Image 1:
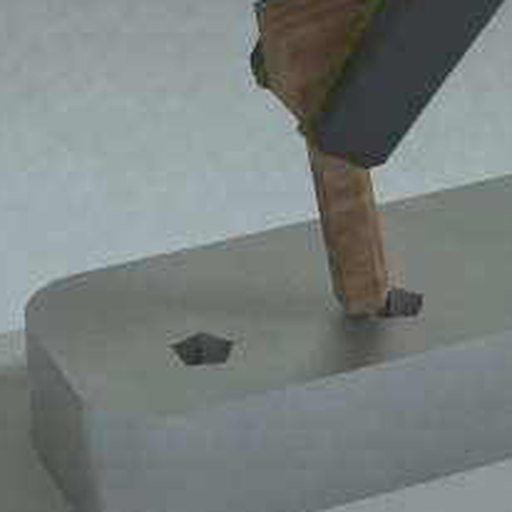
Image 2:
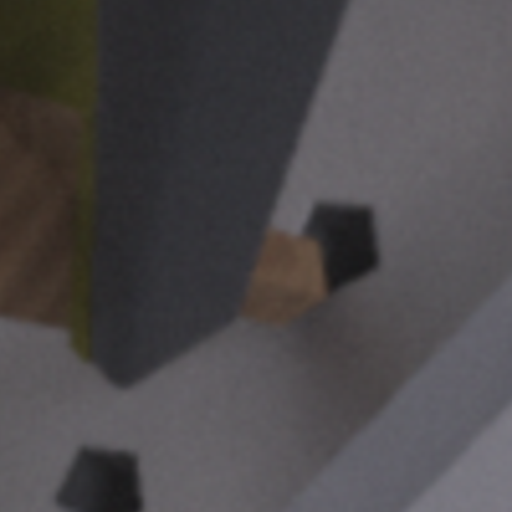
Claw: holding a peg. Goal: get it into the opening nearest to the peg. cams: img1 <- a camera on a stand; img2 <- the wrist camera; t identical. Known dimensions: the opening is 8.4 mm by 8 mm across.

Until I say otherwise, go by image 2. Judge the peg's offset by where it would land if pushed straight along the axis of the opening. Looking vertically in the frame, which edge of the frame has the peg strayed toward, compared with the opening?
The bottom edge
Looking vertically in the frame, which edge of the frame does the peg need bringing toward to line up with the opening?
The top edge
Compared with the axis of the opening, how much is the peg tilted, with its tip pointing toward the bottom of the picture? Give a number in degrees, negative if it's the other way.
-8
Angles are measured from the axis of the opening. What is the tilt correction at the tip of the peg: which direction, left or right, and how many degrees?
Left, 7°
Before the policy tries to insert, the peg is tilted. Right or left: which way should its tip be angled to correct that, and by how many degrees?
Left, 7 degrees
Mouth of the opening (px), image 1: (394, 303)
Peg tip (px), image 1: (364, 300)
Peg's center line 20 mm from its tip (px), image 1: (343, 184)
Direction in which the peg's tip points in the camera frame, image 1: [0.13, 0.80, 0.58]
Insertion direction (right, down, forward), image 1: [-0.02, 0.87, 0.49]
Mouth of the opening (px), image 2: (334, 245)
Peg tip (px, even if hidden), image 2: (289, 279)
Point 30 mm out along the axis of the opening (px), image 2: (206, 127)
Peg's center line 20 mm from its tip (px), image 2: (177, 248)
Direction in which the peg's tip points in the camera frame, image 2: [0.54, -0.07, 0.84]
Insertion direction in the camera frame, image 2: [0.45, 0.08, 0.89]
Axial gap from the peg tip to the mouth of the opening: 1.6 mm
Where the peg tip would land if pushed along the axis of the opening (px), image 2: (295, 284)
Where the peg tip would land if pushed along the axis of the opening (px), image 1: (364, 310)
